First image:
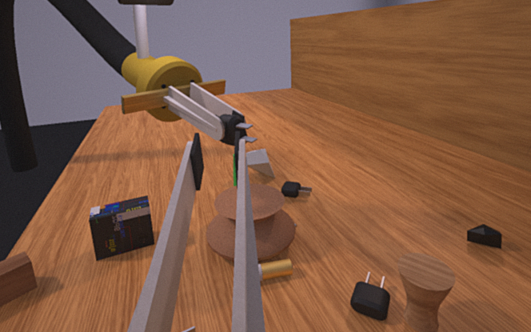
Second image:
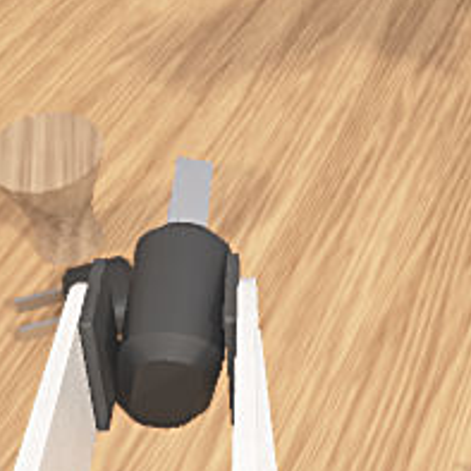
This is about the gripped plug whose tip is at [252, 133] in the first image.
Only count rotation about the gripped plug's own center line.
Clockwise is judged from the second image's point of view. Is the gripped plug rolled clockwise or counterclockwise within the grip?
clockwise
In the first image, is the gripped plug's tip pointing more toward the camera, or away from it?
toward
